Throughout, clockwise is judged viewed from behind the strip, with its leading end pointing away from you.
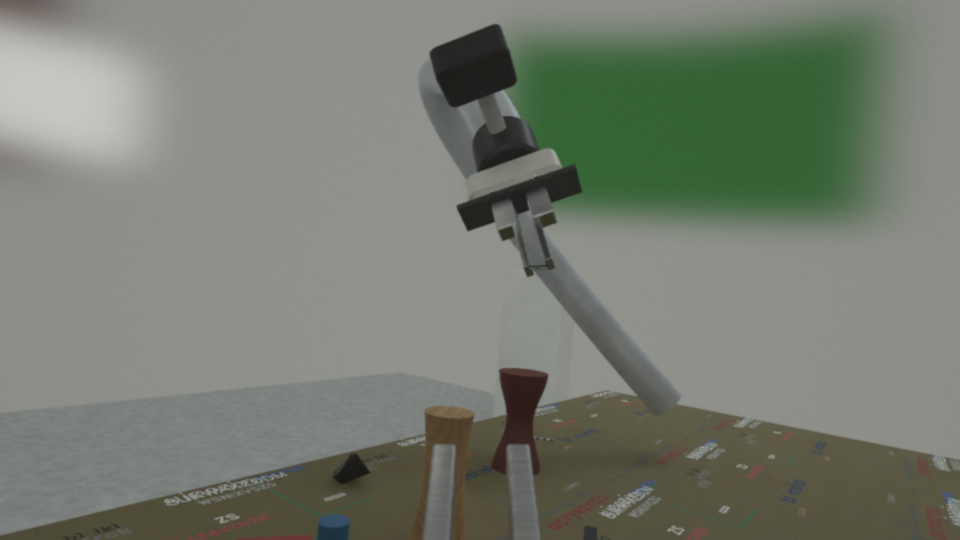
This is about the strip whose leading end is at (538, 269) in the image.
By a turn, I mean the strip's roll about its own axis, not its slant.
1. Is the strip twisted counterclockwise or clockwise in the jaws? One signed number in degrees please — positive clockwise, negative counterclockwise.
-17
